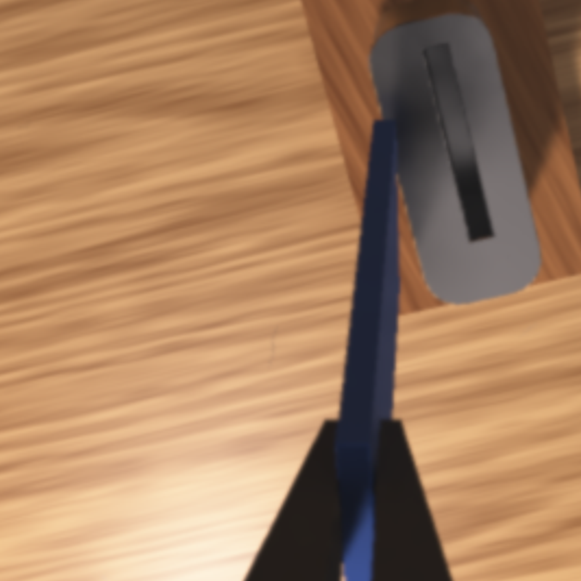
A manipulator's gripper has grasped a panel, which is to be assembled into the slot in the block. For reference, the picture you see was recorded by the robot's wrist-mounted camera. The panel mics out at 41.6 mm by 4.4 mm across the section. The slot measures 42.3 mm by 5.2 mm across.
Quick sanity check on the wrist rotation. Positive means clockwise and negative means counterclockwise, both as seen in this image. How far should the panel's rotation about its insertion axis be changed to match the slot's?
-13°

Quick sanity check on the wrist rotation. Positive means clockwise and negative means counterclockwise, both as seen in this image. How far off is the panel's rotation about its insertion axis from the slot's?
13°

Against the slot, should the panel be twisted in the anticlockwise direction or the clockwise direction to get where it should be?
anticlockwise

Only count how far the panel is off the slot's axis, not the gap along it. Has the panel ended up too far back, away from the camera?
Yes

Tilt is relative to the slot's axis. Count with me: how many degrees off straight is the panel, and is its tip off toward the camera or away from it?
17 degrees, toward the camera.

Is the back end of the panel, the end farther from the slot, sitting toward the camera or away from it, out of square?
Away from it

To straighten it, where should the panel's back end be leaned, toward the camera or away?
It should be leaned toward the camera.

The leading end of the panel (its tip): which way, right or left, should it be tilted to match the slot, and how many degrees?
Left, 3°

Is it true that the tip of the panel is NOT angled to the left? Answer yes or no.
yes

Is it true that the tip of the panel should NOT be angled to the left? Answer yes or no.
no

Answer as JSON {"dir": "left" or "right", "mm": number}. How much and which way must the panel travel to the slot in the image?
{"dir": "right", "mm": 15.5}

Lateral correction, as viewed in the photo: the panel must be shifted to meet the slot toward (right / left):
Right
